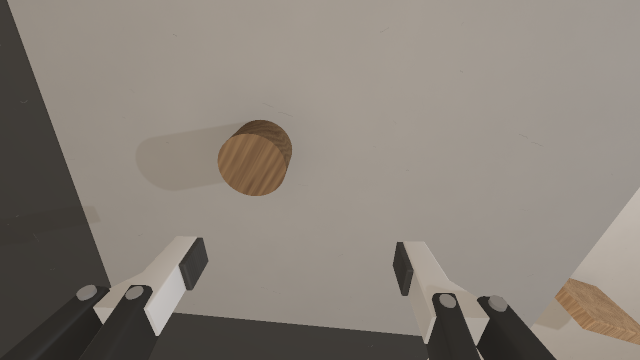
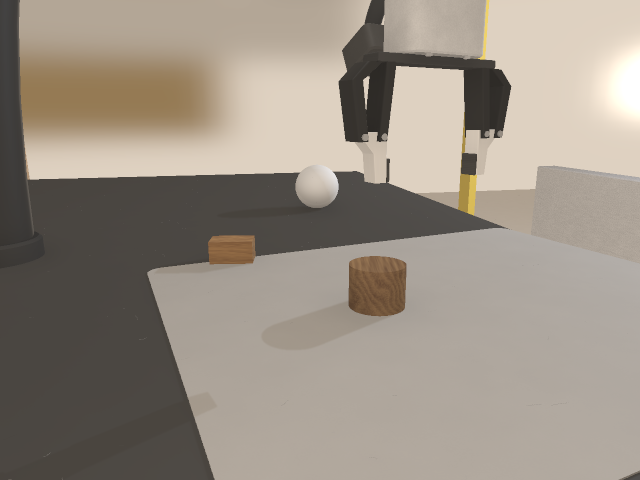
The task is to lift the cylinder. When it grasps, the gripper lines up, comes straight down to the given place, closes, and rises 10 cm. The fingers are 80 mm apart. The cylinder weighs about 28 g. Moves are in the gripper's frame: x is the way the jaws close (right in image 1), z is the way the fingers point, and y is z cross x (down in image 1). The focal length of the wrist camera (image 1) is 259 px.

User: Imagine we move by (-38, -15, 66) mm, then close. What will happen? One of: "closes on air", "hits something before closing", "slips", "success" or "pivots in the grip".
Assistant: success

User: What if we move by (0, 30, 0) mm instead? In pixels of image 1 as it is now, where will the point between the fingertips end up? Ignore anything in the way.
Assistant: (301, 299)

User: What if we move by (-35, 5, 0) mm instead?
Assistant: (220, 258)

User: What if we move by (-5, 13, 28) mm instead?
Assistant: (296, 233)

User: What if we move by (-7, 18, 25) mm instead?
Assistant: (292, 244)

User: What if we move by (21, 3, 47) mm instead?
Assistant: (343, 199)

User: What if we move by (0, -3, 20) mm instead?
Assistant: (303, 217)

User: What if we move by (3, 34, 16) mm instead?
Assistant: (309, 278)
